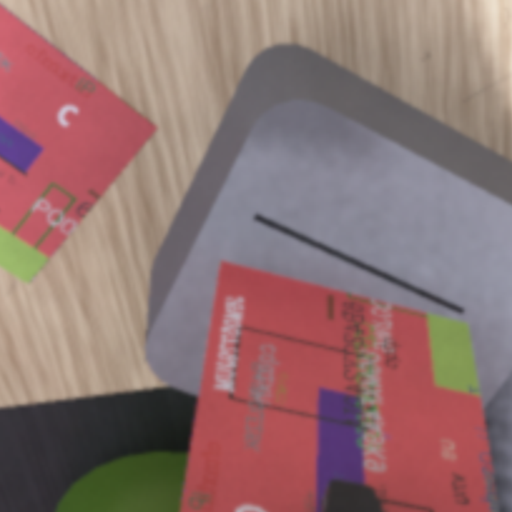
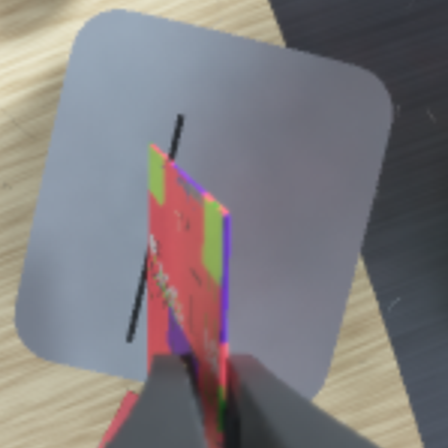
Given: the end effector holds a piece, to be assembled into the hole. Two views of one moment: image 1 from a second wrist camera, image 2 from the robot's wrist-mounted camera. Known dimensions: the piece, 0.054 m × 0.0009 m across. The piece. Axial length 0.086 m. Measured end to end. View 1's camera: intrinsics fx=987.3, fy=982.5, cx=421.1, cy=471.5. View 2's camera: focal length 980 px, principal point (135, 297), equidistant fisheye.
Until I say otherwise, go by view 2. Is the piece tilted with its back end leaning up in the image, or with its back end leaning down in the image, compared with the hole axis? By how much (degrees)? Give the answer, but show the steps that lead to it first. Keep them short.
Tip at (149, 268)
50 mm back along its center line: (182, 337)
If it were straight, that would be at (158, 312)
The difference has a component of 25.1 px down in the image
At about 5.92 px/mm, that's 25.1 / 5.92 = 4.2 mm
Its back end leans asin(4.2 / 50) = 5° that way, so its tip points up in the image
Answer: Down, 5 degrees

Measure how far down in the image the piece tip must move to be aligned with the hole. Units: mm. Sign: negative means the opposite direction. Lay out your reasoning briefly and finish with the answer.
Tip at (149, 268), hole at (154, 230)
Gap along the axis ≈ 17.4 mm
Pushed straight in, it lands at (147, 257)
Its miss has a component of 27.6 px down in the image
Scale that way ≈ 4.27 px/mm
Offset = 27.6 / 4.27 = 6.5 mm
Answer: -6.5

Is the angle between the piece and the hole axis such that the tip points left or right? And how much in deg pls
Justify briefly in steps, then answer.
Tip at (149, 268)
50 mm back along its center line: (182, 337)
If it were straight, that would be at (158, 312)
The difference has a component of 24.5 px right
At about 6.04 px/mm, that's 24.5 / 6.04 = 4.1 mm
Its back end leans asin(4.1 / 50) = 5° that way, so its tip points left
Answer: Left, 5 degrees

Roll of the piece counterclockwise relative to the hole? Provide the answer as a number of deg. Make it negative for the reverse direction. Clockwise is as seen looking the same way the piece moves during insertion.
13
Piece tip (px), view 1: (348, 294)
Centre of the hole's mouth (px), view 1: (364, 266)
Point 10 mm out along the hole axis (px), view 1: (370, 289)
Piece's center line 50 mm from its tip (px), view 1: (350, 453)
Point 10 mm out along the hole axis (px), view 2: (156, 234)
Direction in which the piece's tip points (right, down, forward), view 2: [-0.09, -0.26, 0.96]
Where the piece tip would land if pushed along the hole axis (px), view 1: (339, 254)
